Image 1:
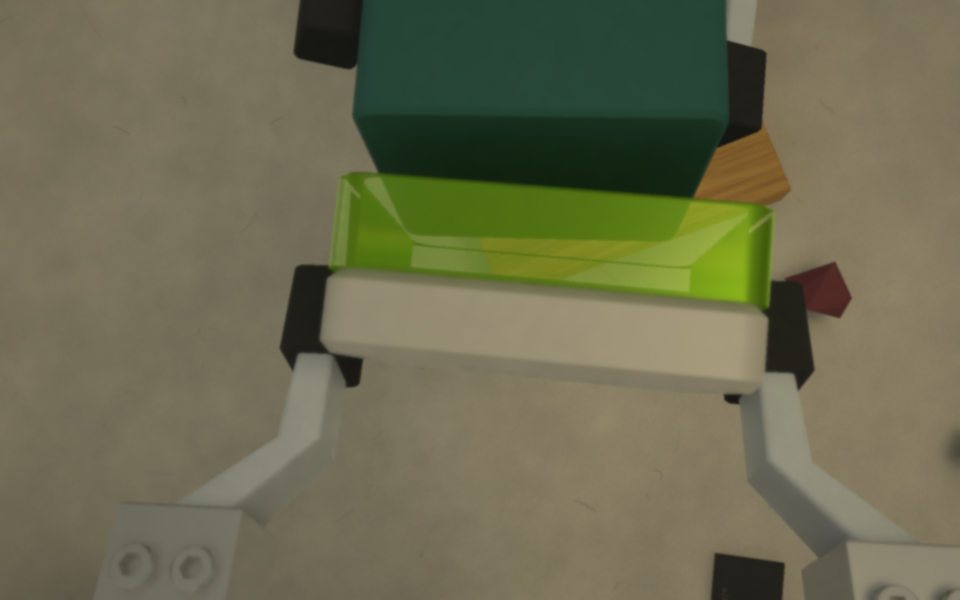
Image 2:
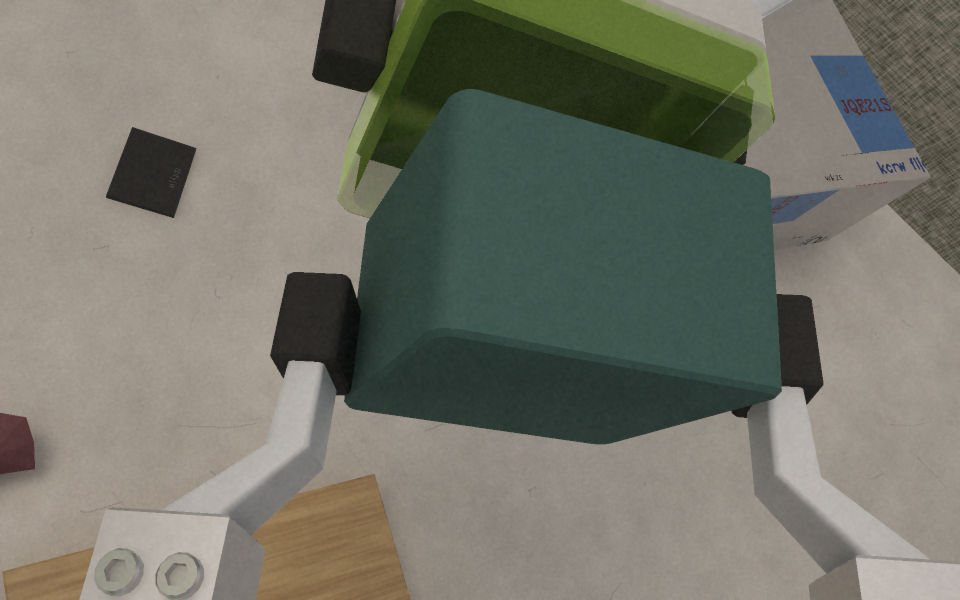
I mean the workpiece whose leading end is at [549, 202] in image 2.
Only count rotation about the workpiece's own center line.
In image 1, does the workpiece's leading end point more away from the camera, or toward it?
Toward
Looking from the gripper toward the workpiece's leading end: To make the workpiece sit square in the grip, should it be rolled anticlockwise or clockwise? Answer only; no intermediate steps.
Anticlockwise
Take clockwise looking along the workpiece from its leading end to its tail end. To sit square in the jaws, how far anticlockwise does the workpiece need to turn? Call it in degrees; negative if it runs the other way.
-24
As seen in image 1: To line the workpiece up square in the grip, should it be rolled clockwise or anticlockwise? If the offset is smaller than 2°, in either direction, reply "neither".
Clockwise
